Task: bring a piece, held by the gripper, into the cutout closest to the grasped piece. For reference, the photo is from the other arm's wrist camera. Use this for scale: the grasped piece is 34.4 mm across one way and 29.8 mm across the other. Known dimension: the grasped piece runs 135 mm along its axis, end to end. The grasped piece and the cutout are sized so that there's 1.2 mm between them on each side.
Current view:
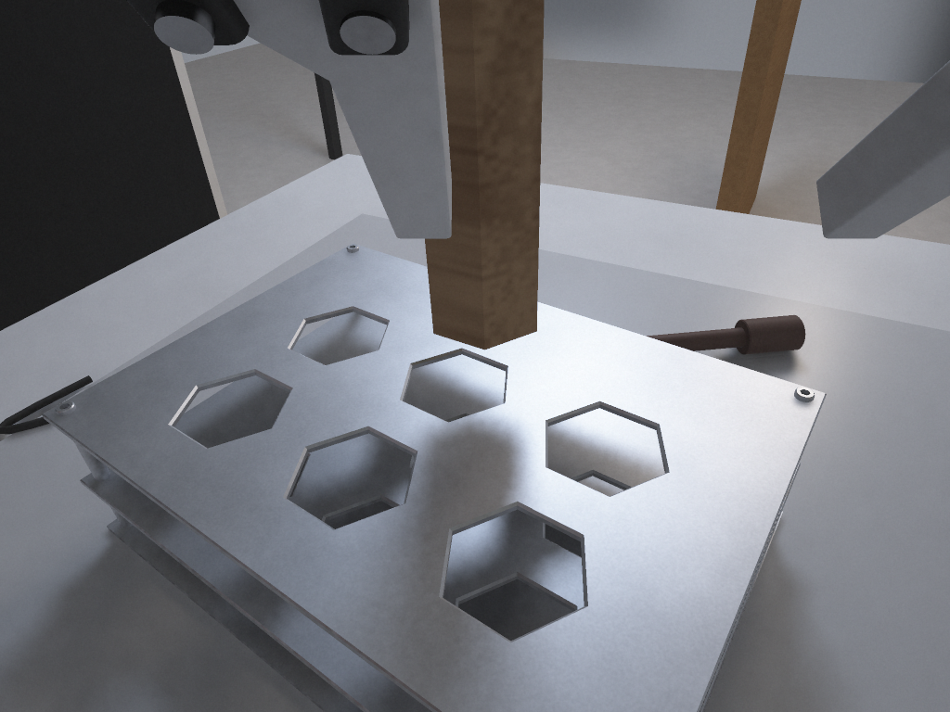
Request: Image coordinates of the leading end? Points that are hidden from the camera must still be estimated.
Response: [485, 316]

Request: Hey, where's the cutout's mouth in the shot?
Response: [455, 382]

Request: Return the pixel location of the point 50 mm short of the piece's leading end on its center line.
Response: [479, 150]

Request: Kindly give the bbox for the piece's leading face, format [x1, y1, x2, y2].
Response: [434, 288, 536, 347]

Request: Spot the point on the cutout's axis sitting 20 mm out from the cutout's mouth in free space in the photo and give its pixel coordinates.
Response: [451, 331]

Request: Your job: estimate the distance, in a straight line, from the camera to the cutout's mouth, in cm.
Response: 20.8 cm

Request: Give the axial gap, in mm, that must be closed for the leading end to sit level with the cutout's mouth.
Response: 27.1 mm

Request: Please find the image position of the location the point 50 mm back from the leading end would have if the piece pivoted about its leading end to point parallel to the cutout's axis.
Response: [479, 150]

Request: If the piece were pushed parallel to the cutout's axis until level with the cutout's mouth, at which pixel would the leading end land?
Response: [487, 386]

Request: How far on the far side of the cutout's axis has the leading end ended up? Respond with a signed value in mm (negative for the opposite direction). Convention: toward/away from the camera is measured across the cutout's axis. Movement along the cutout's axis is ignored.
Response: -3.1

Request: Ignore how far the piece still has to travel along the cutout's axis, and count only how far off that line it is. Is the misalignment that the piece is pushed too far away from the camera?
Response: No

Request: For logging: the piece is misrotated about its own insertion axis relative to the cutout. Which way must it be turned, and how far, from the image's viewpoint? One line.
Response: clockwise 4.2 degrees

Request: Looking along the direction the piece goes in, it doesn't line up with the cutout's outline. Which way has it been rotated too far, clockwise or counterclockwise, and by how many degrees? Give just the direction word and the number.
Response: counterclockwise 4.2
